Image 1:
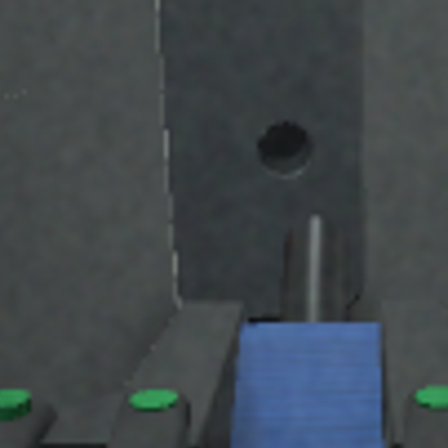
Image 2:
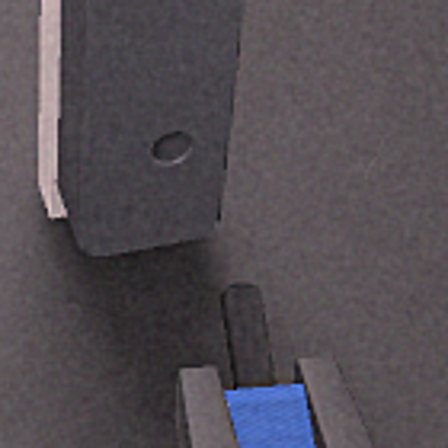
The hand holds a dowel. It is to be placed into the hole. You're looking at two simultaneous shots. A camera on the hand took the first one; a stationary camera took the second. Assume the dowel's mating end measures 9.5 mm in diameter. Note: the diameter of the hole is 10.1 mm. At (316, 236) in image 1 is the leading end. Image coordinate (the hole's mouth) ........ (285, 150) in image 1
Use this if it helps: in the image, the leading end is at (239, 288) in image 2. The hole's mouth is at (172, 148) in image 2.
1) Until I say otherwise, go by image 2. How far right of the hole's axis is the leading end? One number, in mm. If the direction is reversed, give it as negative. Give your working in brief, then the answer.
Leading end at (239, 288), hole at (172, 148)
Gap along the axis ≈ 48.3 mm
Pushed straight in, it lands at (175, 145)
Its miss has a component of 4.3 px right
Scale that way ≈ 4.04 px/mm
Offset = 4.3 / 4.04 = 1.1 mm
Final answer: 1.1
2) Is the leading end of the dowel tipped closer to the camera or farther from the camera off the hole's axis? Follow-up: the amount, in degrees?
Closer, 16°
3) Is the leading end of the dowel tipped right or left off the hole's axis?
Right
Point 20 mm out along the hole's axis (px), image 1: (294, 182)
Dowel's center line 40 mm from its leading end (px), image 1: (310, 446)
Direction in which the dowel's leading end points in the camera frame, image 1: [-0.02, -0.69, 0.72]
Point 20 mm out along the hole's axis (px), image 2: (197, 204)
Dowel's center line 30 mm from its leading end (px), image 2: (260, 414)
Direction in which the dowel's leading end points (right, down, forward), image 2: [-0.12, -0.87, 0.48]
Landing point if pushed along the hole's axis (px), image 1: (289, 146)
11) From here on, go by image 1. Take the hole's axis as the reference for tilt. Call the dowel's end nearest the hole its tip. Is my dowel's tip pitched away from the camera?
No.
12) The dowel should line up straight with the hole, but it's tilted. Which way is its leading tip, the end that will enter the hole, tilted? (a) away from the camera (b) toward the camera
b
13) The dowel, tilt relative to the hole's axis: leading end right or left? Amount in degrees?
Right, 12°
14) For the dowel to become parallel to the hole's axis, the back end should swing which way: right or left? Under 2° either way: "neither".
Right
